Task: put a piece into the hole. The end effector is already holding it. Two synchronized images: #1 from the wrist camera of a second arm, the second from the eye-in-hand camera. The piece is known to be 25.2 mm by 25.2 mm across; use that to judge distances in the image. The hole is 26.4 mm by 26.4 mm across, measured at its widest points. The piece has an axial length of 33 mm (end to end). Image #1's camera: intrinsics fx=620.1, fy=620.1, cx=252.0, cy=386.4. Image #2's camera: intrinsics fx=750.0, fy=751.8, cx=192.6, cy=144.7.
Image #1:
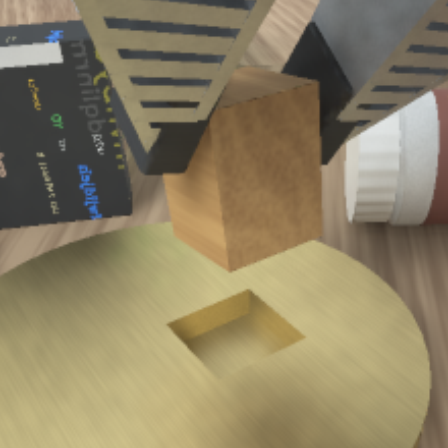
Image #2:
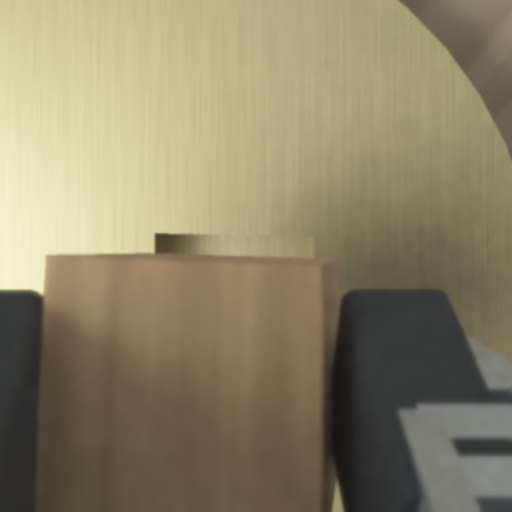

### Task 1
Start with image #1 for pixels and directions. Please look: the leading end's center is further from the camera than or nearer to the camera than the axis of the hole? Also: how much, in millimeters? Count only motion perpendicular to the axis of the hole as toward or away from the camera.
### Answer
3.3 mm further
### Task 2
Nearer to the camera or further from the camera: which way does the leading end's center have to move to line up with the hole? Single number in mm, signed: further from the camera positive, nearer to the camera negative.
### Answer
-3.3
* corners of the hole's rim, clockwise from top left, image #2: [154, 233], [314, 237], [314, 405], [154, 392]
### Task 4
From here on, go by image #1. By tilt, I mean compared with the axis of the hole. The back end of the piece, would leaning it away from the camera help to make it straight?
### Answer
No
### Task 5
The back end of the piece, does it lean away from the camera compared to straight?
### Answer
Yes
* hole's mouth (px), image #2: [232, 316]
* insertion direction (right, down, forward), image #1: [0.04, 0.71, 0.70]
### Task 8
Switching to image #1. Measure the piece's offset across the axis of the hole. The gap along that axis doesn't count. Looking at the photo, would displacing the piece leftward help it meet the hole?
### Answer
Yes
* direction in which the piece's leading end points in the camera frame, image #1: [0.10, 0.78, 0.62]
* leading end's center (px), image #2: [237, 356]
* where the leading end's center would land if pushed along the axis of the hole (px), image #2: [265, 314]
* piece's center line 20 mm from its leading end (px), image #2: [204, 383]
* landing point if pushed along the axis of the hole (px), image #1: [250, 321]
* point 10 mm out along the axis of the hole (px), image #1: [232, 299]
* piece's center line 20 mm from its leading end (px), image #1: [237, 149]
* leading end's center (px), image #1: [246, 236]
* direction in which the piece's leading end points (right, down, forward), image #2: [0.22, 0.13, 0.97]
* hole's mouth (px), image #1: [234, 330]
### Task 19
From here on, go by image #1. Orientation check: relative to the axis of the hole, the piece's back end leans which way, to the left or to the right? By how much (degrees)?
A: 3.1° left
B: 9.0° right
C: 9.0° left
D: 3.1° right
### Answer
A
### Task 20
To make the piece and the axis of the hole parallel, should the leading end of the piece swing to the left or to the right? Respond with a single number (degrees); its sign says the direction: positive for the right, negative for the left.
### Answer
-3.1
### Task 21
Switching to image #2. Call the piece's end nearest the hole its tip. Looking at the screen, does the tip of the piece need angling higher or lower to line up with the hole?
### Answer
Higher
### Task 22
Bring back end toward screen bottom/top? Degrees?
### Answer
Toward screen bottom, 7.0°
